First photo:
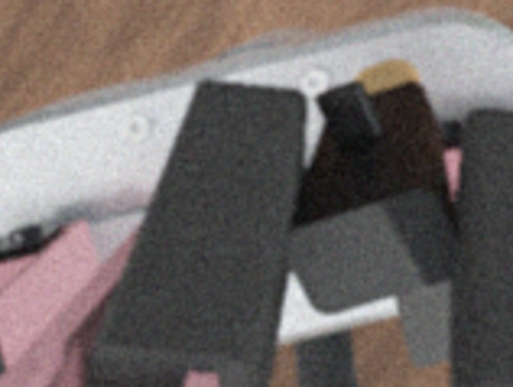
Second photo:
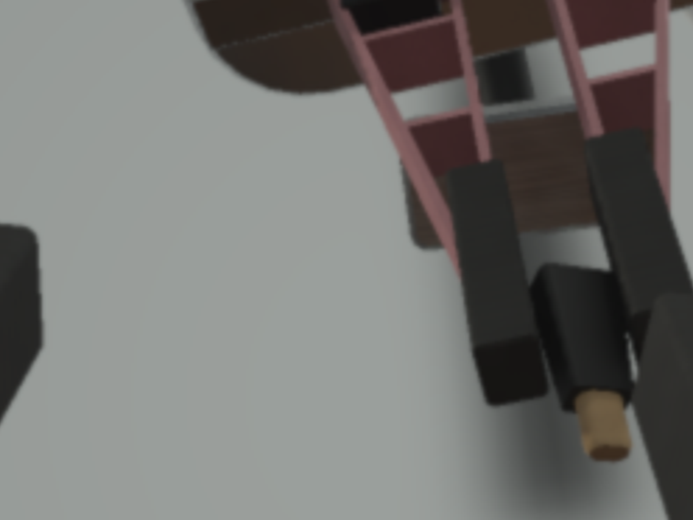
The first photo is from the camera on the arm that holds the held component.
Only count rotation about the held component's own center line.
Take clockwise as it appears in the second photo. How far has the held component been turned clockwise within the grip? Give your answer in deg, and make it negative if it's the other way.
27
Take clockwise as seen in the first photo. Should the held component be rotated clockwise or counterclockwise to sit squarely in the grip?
clockwise
